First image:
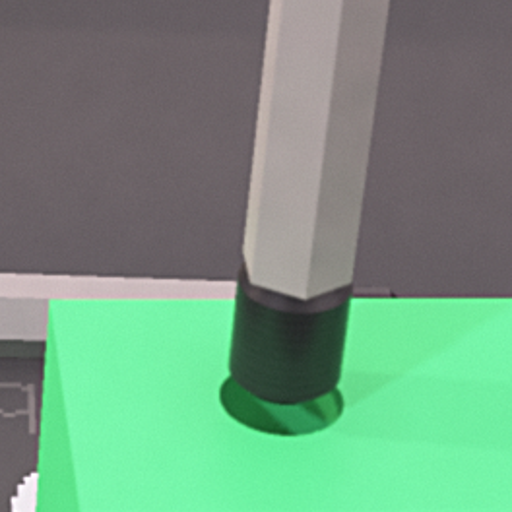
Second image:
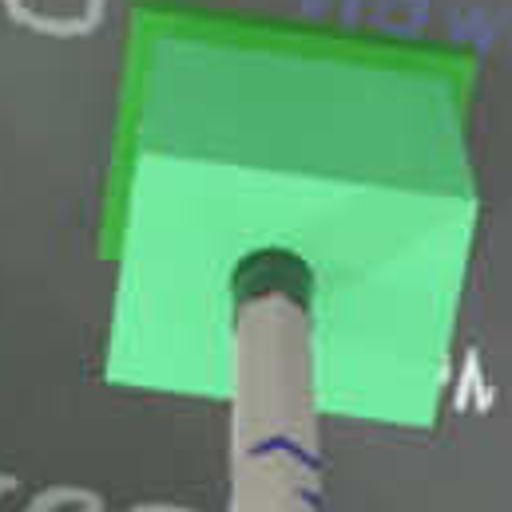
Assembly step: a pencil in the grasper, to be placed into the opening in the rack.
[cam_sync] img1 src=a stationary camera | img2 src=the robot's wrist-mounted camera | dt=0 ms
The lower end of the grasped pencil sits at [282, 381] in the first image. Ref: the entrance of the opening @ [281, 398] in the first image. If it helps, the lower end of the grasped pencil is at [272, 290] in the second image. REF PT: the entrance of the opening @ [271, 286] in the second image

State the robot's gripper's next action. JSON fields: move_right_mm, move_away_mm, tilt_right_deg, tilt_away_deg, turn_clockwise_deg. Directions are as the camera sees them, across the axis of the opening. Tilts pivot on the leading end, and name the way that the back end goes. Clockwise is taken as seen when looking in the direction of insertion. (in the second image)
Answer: {"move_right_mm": 0.0, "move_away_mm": 0.1, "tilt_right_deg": 0, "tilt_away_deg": 0, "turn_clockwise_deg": 0}
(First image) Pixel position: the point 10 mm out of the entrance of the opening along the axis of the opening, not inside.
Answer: [297, 266]
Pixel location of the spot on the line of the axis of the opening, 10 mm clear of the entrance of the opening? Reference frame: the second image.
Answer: [272, 331]
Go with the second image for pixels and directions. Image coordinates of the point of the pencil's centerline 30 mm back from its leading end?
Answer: [274, 440]
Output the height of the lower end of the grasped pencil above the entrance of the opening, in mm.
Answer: 1 mm
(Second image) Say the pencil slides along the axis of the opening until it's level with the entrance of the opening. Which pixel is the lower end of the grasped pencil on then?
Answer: [272, 285]
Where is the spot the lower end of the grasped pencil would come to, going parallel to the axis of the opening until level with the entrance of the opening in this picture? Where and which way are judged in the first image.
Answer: [280, 397]
